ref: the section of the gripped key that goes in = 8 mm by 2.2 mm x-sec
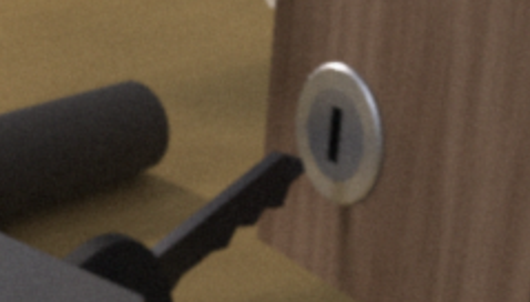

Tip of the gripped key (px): (298, 162)
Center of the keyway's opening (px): (335, 135)
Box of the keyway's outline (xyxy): [326, 104, 343, 165]
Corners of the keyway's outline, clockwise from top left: (332, 104), (343, 110), (337, 165), (326, 159)
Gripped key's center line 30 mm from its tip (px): (149, 284)
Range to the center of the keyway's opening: 23.1 cm
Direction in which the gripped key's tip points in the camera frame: [0.73, -0.58, 0.36]
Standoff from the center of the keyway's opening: 7 mm
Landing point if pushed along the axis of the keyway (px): (338, 156)

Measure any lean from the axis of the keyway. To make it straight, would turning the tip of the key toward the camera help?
No

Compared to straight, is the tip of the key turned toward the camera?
Yes

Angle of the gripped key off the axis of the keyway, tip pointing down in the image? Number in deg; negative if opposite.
-26

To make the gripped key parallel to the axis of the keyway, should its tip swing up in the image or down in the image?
Down
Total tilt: 26°
